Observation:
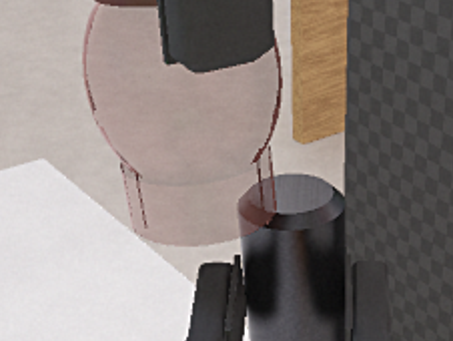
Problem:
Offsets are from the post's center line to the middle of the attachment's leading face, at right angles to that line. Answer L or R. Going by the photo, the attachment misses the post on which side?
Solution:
L
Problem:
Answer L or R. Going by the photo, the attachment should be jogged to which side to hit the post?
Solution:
R
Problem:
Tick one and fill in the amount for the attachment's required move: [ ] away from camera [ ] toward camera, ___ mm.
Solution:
Away from camera, 7 mm
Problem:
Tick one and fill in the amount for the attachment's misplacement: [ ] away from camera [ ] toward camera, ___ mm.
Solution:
Toward camera, 7 mm
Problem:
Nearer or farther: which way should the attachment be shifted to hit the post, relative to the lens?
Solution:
Farther
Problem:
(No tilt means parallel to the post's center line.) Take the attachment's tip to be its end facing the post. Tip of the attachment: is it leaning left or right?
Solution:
Right.
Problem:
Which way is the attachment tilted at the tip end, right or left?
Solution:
Right
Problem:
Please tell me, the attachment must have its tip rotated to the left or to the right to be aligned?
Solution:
To the left.
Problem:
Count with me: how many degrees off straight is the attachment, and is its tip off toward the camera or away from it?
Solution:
4.4 degrees, toward the camera.
